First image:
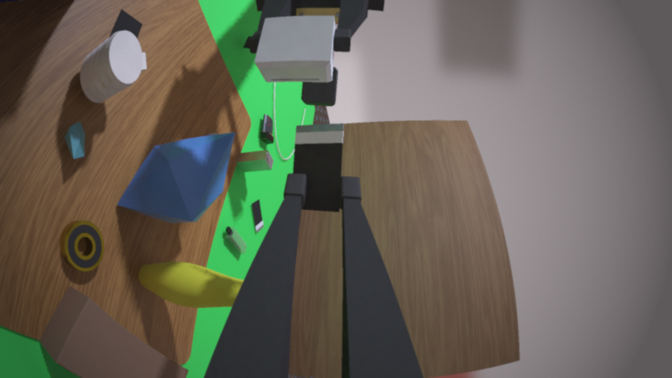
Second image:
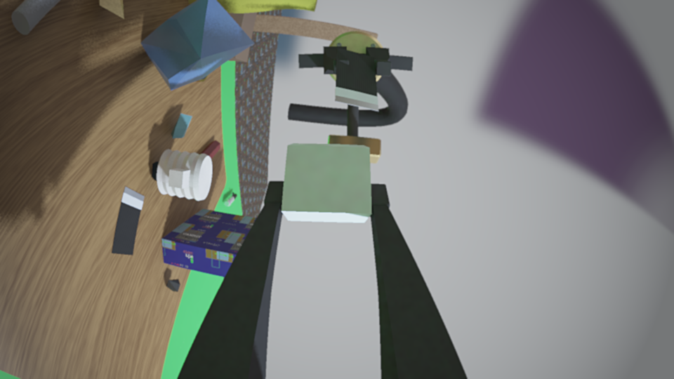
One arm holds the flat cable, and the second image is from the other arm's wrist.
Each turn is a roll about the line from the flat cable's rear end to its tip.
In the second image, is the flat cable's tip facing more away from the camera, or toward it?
Toward
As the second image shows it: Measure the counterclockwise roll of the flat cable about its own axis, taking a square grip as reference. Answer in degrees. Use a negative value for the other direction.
-19
